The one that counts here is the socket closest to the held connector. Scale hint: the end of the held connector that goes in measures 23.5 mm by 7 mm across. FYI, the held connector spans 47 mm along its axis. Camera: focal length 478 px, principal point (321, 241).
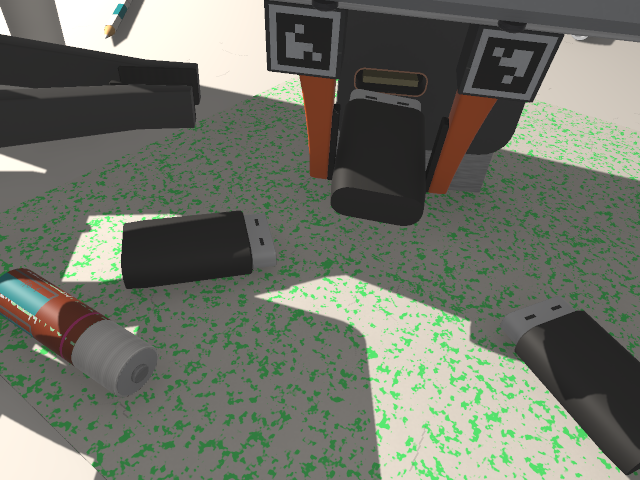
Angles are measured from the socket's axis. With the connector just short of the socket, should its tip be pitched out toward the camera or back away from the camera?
Back away from the camera
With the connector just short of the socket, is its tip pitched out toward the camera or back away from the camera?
Out toward the camera
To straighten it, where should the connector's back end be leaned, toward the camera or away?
It should be leaned toward the camera.
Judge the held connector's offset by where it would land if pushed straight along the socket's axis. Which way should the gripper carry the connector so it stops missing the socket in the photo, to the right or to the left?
It should carry it to the right.
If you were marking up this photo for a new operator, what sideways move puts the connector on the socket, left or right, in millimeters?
Right, 2.5 mm
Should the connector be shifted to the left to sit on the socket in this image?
No
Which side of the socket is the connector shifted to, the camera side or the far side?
The far side, 2.9 mm.
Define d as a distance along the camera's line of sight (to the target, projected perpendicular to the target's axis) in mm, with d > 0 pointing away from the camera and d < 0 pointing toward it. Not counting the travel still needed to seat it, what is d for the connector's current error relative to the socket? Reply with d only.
2.9
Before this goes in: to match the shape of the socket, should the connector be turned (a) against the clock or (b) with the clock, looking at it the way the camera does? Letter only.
a
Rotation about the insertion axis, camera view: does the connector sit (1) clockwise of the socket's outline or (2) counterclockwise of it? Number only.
1
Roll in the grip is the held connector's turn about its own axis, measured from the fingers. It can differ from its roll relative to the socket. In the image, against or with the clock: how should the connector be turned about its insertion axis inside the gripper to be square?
against the clock
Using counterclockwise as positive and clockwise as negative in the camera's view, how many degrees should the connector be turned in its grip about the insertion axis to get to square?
+4.5°
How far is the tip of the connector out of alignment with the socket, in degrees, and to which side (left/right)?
6.1 degrees, right
